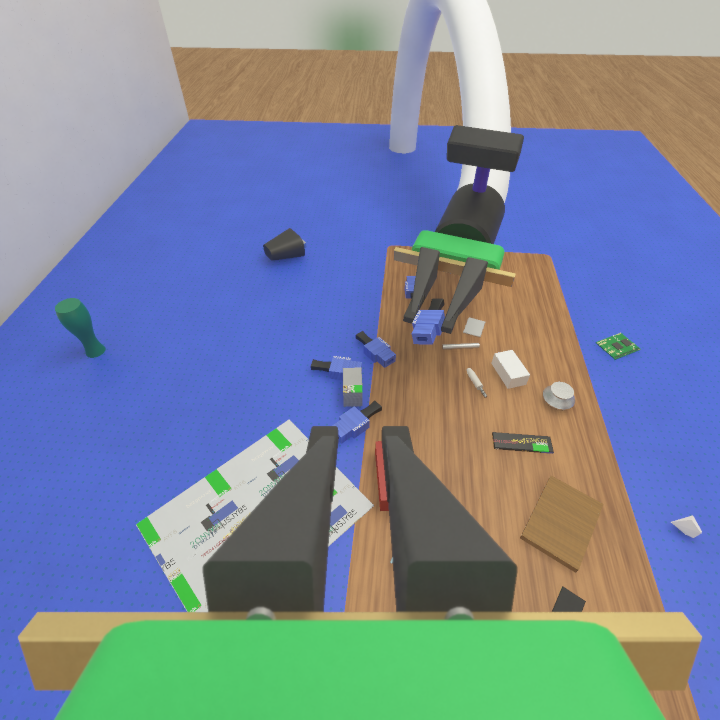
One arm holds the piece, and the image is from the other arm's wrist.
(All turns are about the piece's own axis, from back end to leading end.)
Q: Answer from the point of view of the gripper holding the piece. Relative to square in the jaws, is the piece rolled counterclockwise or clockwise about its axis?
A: clockwise

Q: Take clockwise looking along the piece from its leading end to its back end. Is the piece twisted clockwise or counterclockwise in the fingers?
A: counterclockwise
